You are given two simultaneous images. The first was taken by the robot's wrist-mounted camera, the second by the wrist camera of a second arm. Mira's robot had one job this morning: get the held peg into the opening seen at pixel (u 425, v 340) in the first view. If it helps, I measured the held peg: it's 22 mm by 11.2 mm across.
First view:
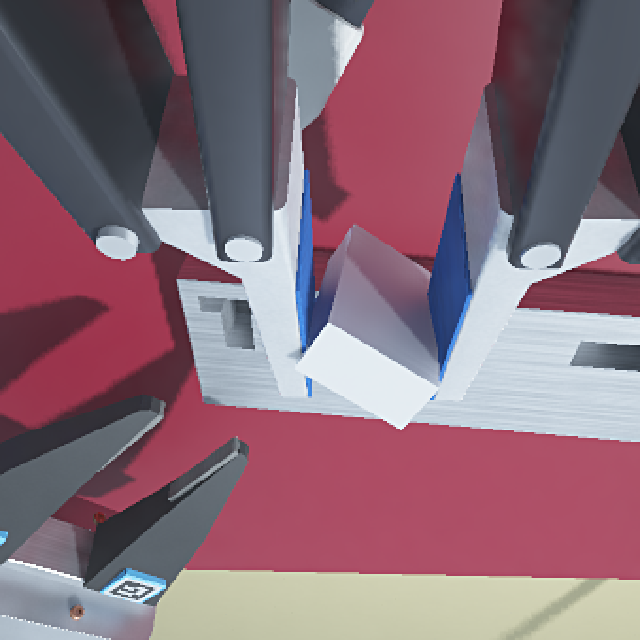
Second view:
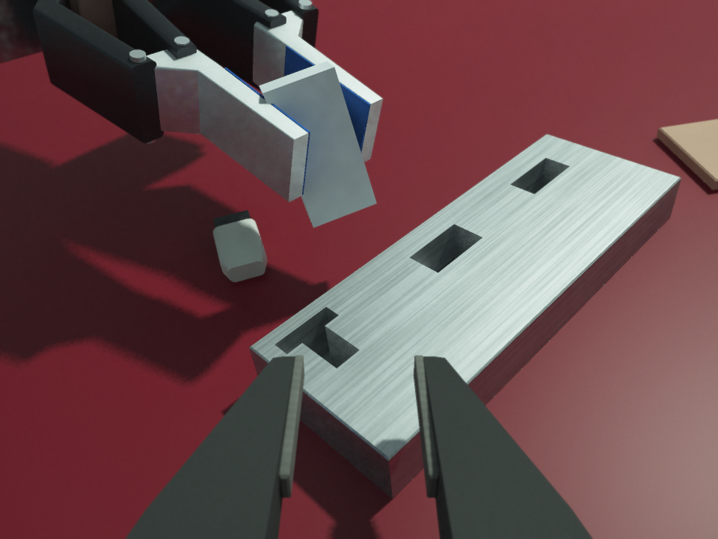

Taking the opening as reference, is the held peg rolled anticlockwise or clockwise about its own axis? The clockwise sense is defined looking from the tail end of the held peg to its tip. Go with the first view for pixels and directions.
Clockwise
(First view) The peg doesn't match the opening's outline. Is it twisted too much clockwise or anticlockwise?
clockwise
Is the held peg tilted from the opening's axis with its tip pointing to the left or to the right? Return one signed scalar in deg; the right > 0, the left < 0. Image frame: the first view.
1
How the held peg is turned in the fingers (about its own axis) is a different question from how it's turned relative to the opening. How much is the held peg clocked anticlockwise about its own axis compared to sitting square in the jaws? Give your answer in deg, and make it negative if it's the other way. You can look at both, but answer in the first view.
-31
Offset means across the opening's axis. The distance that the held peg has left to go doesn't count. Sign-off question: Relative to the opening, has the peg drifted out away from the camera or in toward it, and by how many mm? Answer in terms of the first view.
In toward the camera, 33.6 mm
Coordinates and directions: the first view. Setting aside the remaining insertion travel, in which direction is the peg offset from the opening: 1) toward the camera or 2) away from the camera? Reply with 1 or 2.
1
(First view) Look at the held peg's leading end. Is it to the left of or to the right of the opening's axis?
Left
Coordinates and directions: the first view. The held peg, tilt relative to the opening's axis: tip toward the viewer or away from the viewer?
Away
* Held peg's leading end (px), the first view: [380, 267]
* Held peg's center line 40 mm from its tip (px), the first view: [368, 362]
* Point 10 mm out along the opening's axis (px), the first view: [425, 367]
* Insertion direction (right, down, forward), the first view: [0.08, -0.71, 0.70]
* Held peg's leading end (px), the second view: [341, 209]
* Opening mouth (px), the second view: [446, 247]
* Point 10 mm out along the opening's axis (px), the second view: [446, 222]
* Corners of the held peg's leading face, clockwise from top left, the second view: [307, 215], [368, 191], [376, 203], [313, 227]
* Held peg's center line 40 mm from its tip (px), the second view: [301, 93]
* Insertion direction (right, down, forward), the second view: [0.09, 0.76, 0.65]
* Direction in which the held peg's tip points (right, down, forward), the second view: [0.28, 0.82, 0.50]
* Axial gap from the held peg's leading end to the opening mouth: 9.2 mm
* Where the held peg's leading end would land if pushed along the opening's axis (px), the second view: [344, 231]
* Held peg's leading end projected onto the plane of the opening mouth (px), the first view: [382, 244]
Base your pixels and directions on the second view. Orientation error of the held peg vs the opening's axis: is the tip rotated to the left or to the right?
Right
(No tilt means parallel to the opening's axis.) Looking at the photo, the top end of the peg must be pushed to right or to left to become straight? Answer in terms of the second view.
right
